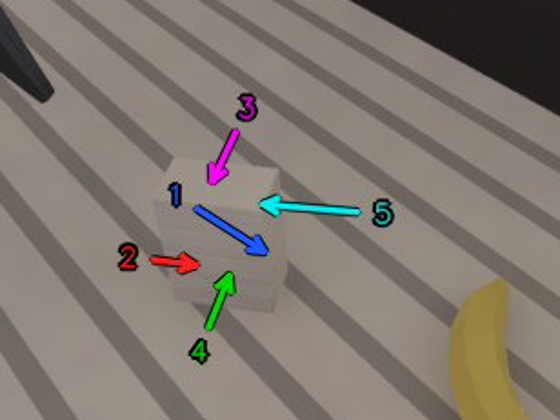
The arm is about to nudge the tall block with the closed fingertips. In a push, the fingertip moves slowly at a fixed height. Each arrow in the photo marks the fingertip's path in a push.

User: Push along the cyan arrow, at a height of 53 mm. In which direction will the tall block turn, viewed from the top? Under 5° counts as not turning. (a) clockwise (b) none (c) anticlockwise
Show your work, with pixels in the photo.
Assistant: The push goes from (357, 212) to (262, 204).
In the photo, it goes mostly left.
The center of mass is at (224, 236). Projected to the push's height, it's at (221, 217).
The push's line passes above the center of mass.
Pushing left, above the center of mass, turns it counterclockwise.
Answer: c
